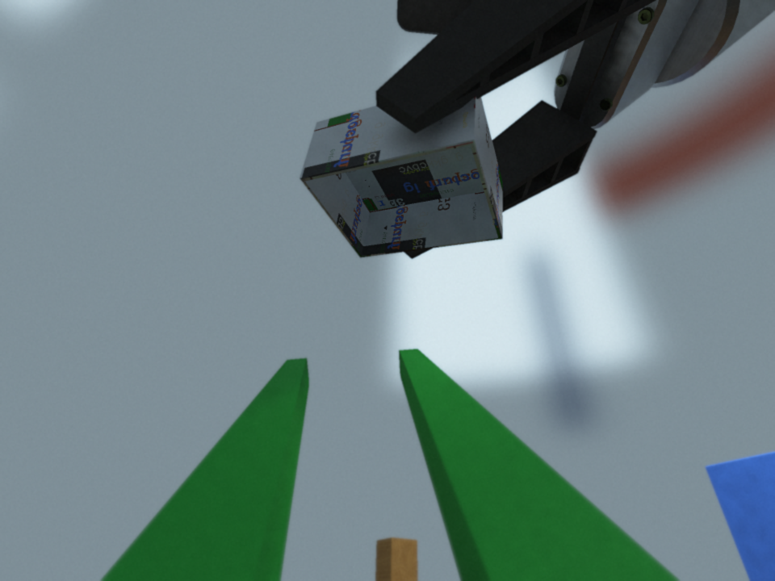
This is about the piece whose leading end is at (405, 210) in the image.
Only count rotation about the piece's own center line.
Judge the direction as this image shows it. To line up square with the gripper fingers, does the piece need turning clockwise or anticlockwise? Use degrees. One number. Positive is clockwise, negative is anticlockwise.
20
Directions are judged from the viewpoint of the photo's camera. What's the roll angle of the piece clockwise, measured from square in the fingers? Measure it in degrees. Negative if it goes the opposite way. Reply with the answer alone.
-20
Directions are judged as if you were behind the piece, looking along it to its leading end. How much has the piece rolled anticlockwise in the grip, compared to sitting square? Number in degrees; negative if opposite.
-20
